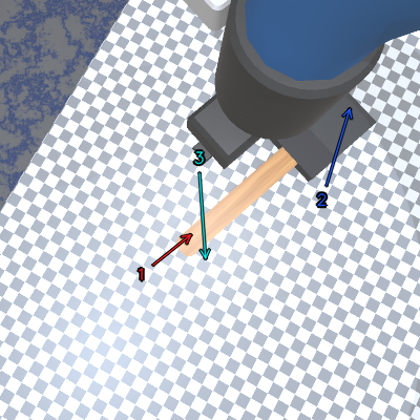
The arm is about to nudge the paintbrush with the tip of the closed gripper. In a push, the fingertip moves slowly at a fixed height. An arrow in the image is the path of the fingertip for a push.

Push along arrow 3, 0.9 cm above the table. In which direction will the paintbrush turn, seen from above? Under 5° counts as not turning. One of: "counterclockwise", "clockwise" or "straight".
counterclockwise
